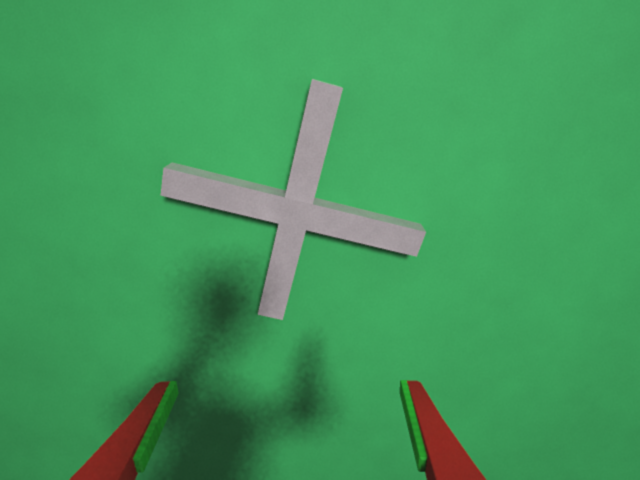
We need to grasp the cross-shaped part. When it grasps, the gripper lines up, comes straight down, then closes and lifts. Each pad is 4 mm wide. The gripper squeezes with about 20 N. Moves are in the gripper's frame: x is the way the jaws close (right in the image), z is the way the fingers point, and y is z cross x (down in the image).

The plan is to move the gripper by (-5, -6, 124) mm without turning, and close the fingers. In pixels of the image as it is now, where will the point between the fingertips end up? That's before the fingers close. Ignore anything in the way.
(296, 215)

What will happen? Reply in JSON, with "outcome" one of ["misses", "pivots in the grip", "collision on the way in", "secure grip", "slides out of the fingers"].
{"outcome": "collision on the way in"}

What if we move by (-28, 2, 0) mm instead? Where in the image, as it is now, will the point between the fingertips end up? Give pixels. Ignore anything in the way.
(187, 392)

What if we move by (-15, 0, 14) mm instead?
(242, 353)
